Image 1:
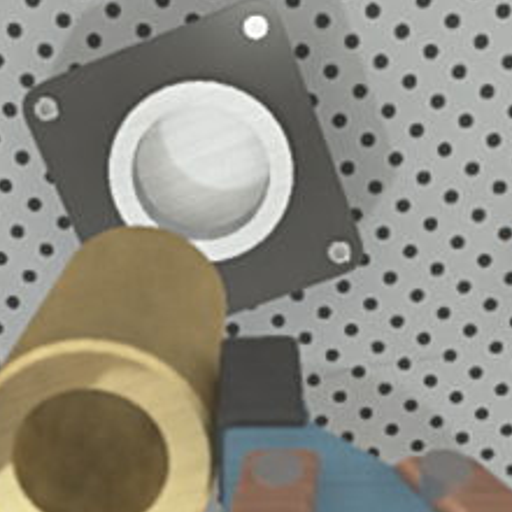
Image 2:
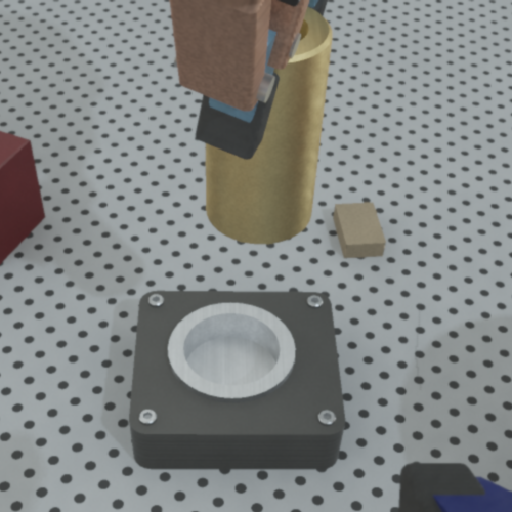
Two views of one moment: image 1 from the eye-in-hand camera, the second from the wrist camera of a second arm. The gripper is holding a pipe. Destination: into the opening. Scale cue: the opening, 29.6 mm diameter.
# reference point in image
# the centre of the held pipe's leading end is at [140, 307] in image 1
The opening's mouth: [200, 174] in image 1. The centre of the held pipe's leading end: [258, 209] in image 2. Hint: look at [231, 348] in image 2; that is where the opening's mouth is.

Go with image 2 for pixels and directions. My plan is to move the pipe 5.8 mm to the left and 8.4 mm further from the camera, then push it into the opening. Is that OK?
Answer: Yes. It's already straight, so go ahead.
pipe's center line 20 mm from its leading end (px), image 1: [123, 360]
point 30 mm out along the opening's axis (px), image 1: [192, 207]
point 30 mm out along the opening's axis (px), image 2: [233, 276]
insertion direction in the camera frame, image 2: [-0.02, 0.65, 0.76]
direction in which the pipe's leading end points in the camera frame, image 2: [-0.02, 0.65, 0.76]
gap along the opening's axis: 60.7 mm
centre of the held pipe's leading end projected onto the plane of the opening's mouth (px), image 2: [250, 369]
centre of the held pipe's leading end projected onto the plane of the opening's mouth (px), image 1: [172, 211]
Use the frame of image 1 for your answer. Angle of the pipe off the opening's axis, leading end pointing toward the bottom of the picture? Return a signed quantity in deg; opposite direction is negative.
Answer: 0
